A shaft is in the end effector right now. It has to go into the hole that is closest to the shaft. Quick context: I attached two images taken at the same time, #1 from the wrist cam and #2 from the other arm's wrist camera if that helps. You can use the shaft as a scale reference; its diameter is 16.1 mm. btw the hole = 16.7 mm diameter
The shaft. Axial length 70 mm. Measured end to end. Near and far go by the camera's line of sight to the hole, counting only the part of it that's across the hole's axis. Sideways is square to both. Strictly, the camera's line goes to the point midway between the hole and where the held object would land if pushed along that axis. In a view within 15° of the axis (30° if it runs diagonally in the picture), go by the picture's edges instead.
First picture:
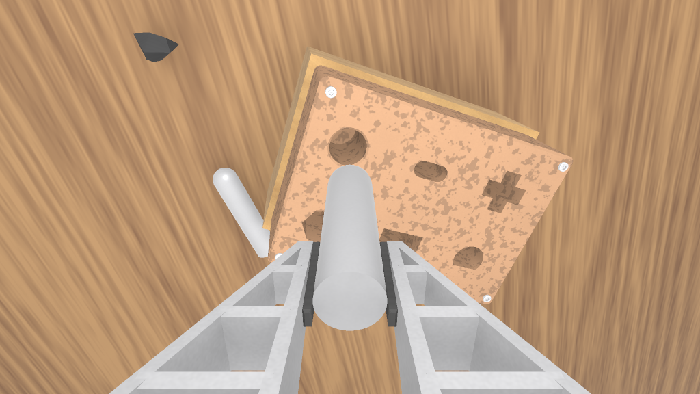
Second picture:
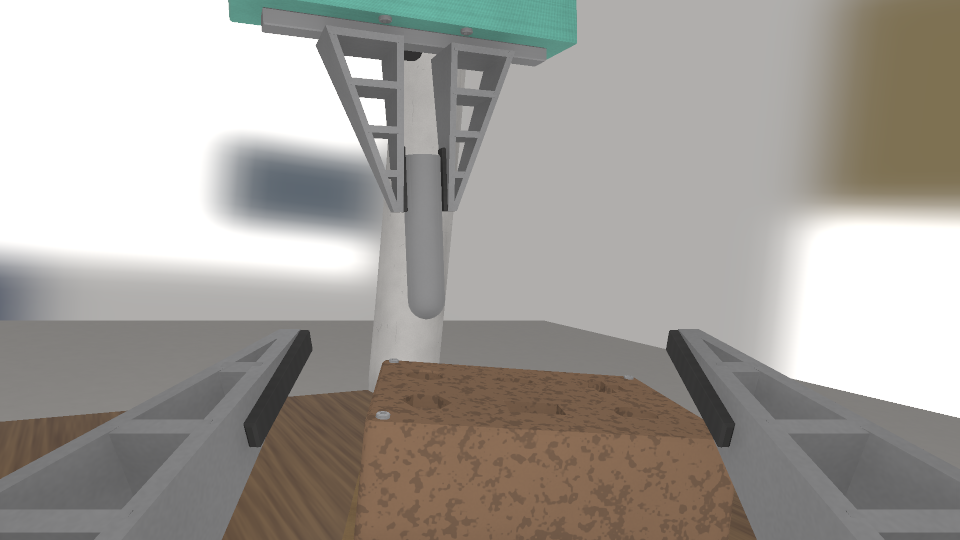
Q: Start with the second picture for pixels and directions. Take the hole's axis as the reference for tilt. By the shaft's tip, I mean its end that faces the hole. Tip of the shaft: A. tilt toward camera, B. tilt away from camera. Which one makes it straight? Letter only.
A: A

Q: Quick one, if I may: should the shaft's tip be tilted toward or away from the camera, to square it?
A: Toward

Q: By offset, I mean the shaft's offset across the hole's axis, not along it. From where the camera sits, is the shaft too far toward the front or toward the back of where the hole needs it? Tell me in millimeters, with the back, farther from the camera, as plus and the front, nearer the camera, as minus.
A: -4.5 mm

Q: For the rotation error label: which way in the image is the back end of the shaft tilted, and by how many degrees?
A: Left, 8°

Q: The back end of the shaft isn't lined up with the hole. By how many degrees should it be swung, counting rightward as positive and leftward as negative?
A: +8°
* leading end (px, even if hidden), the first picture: [349, 178]
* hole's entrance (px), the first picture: [348, 148]
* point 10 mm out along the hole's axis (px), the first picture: [351, 155]
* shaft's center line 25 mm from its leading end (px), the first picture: [349, 208]
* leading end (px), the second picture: [427, 318]
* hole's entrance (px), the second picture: [424, 374]
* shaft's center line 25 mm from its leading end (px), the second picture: [425, 261]
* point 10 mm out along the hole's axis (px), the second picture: [427, 352]
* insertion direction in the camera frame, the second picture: [-0.10, 0.99, 0.03]
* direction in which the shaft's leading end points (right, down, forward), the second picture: [0.03, 1.00, 0.09]
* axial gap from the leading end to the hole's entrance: 25.7 mm
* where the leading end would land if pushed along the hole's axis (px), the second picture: [421, 376]
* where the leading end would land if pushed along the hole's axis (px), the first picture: [341, 156]

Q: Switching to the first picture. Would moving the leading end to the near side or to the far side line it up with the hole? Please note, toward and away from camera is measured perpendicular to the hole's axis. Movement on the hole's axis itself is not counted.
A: near side

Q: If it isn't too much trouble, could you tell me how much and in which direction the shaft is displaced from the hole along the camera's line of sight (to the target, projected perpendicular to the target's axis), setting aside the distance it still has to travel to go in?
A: 2.4 mm away from the camera
